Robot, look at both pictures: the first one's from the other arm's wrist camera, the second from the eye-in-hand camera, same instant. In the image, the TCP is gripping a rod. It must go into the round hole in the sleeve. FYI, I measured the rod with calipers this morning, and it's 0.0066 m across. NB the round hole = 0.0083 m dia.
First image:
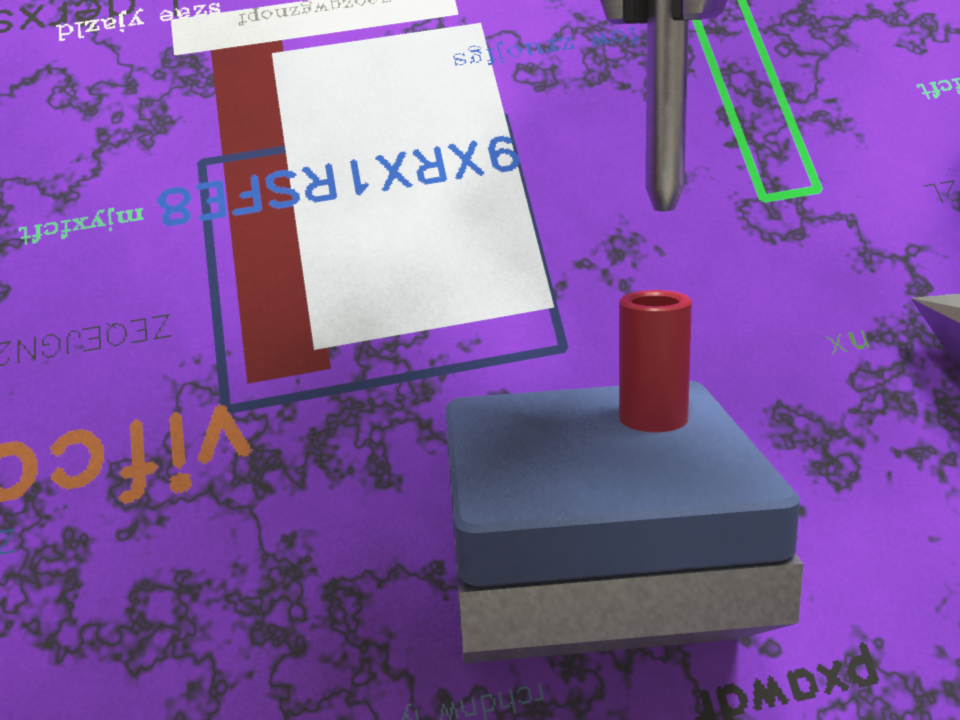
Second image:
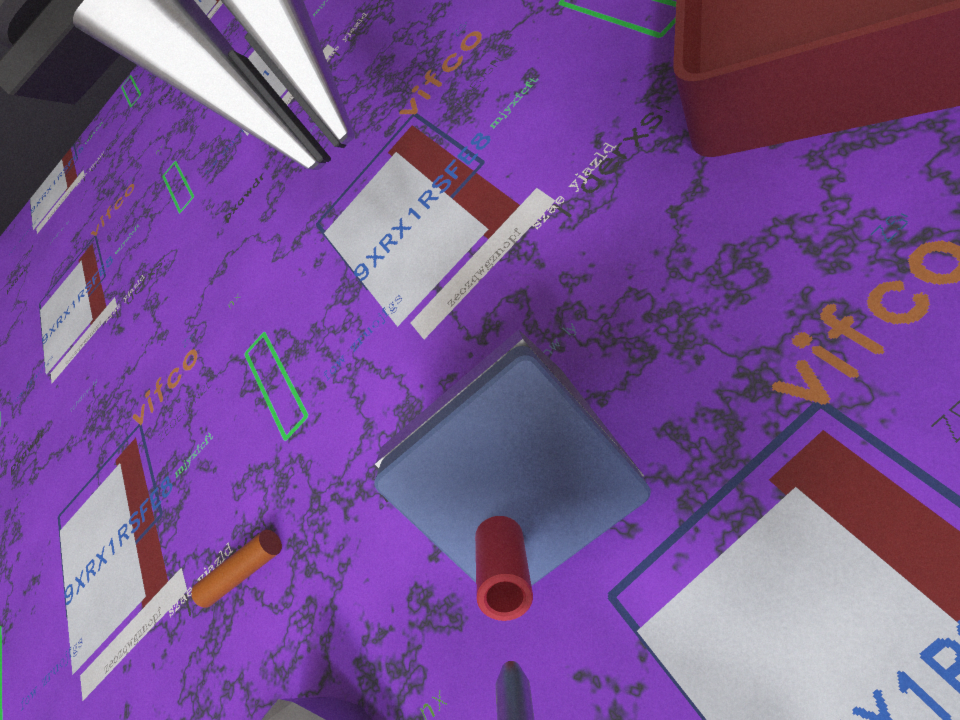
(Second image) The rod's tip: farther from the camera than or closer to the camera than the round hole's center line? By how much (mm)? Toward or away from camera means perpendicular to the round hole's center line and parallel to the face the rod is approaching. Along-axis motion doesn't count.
3.2 mm farther
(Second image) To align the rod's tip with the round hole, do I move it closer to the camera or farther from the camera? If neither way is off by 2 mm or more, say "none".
Closer
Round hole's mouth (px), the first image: (655, 298)
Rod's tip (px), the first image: (664, 209)
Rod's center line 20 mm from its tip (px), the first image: (666, 89)
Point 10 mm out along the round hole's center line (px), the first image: (656, 243)
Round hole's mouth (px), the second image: (505, 598)
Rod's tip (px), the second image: (511, 668)
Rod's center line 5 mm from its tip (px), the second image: (513, 690)
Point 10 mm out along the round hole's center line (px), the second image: (508, 633)
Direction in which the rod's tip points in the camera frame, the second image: [-0.01, -0.28, 0.96]
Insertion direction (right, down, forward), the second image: [-0.01, -0.28, 0.96]
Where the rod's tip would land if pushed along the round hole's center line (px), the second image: (505, 610)
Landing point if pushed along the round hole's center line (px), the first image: (662, 294)
